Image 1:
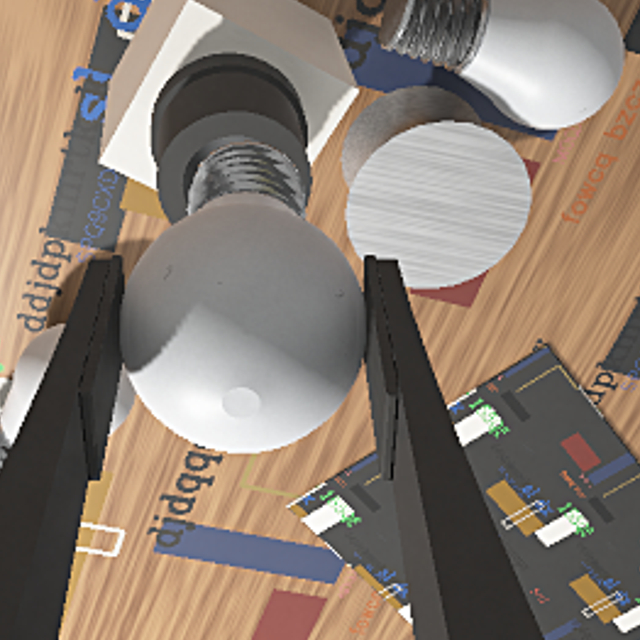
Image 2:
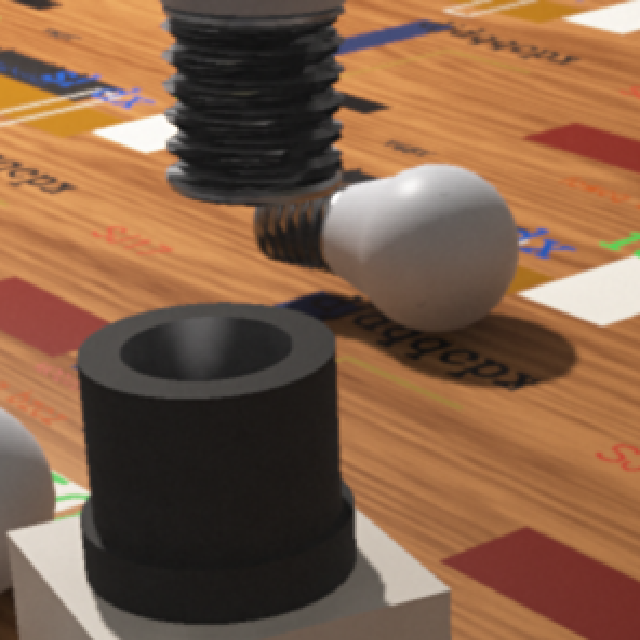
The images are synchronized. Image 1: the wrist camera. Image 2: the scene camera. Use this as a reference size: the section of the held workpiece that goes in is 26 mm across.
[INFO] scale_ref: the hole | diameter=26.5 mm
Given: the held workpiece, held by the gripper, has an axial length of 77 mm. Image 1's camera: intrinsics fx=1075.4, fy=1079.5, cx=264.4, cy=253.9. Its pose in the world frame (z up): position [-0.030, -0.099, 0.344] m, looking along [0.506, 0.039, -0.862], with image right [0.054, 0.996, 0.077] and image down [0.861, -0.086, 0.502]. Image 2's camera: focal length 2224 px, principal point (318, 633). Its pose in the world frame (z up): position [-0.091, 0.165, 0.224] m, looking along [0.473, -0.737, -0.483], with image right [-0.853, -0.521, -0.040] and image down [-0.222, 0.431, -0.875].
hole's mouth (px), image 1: (234, 184)
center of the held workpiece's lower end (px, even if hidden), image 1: (247, 190)
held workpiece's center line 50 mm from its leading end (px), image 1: (243, 313)
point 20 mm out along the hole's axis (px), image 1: (239, 221)
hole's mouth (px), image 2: (206, 347)
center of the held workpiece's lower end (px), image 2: (254, 185)
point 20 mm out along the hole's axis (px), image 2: (197, 221)
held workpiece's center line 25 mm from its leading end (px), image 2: (252, 6)
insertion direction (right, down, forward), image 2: [0.04, 0.87, 0.48]
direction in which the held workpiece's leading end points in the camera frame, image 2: [0.00, 0.90, 0.43]
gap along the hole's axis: 2.8 cm
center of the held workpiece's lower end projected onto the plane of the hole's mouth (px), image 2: (264, 365)
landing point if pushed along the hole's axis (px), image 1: (240, 140)

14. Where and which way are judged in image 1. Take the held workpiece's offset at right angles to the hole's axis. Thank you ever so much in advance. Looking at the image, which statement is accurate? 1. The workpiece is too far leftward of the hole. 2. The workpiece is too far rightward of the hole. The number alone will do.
2

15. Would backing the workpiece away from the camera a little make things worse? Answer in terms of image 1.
No

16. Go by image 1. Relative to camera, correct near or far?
Far

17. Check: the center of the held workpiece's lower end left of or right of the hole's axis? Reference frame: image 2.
right

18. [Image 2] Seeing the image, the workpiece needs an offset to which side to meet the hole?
The left
